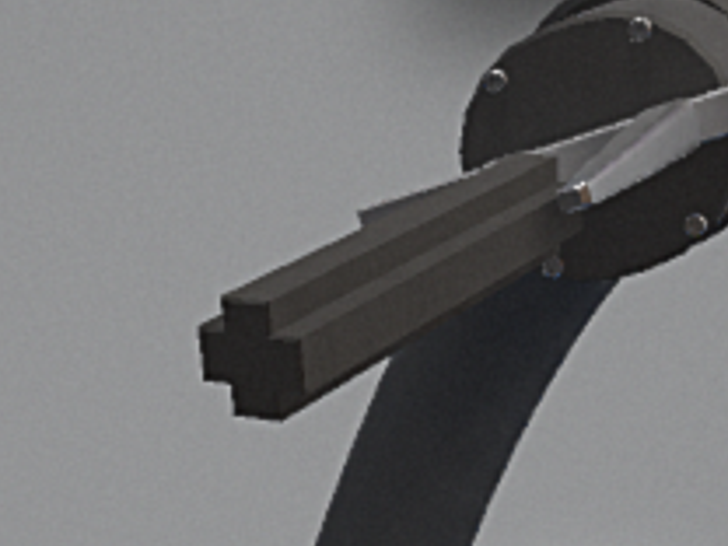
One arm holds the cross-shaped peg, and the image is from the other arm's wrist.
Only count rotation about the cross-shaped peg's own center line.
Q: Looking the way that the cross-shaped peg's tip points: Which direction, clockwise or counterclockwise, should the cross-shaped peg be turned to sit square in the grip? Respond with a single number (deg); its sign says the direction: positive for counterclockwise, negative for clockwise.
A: -17

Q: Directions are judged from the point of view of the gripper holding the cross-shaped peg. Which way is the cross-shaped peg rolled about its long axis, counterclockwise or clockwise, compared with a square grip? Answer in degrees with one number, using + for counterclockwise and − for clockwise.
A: 17

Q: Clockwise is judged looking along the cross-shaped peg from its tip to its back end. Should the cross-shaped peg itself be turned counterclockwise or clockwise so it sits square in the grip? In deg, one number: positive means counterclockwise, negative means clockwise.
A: 17

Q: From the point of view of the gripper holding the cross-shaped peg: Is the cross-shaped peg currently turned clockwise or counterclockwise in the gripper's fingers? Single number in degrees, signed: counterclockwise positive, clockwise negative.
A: 17
